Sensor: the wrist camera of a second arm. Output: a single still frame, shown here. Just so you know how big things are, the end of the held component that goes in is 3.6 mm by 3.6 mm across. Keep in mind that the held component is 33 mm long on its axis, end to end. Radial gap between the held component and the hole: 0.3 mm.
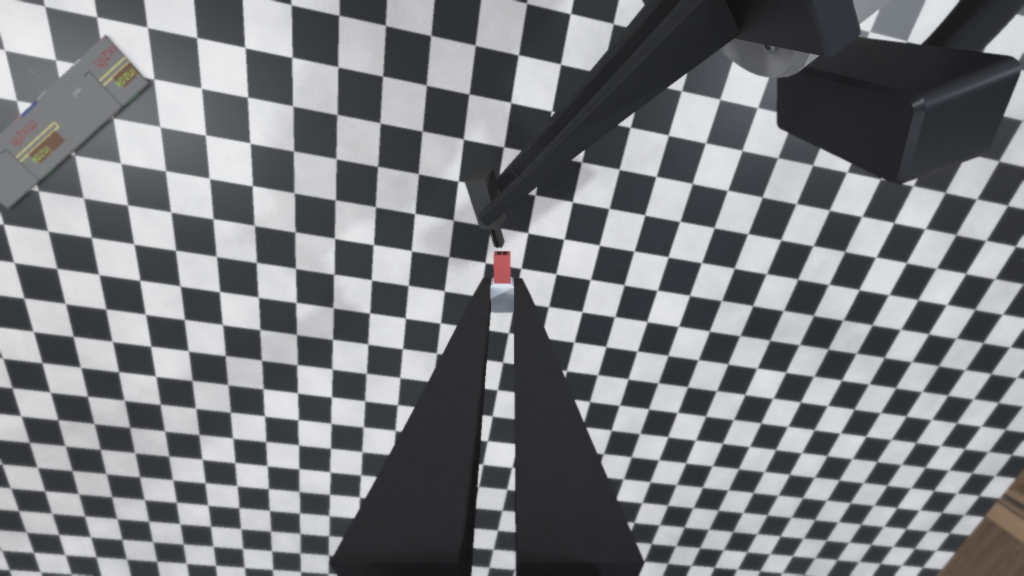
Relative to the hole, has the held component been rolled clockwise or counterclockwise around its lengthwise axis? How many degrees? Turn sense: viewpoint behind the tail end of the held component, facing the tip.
Unclear from this view: probably between 56° clockwise and 0°. A closer look or another angle would help.
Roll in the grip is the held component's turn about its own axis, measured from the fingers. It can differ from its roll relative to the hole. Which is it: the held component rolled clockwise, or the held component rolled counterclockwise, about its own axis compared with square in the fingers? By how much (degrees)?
Hard to tell from this view: probably between 67° clockwise and 12° clockwise. A closer look or another angle would help.
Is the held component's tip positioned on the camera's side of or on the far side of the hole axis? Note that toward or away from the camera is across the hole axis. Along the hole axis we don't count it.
Far side
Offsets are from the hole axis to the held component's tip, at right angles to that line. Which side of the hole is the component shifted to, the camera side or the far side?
The far side, 3.8 mm.
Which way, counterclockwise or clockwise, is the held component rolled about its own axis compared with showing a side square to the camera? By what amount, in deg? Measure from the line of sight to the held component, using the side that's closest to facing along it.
Hard to tell from this view: probably between 57° clockwise and 2° clockwise. I'd look again from closer, or from another side.
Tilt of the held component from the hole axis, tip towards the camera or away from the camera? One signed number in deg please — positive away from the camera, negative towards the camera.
16
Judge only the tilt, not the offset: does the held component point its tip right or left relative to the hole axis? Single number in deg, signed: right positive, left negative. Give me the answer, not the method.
13
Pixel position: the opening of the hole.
x=502, y=252
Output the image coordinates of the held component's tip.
x=500, y=246
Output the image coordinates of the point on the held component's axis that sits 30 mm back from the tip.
x=480, y=180
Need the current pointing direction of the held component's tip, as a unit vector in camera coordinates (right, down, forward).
[0.22, 0.74, 0.63]
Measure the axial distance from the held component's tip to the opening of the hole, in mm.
1.6 mm
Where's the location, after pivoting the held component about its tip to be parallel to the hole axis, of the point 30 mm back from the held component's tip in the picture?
x=499, y=172
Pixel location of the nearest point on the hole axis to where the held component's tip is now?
x=502, y=249
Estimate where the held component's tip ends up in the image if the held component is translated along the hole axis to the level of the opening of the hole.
x=500, y=250
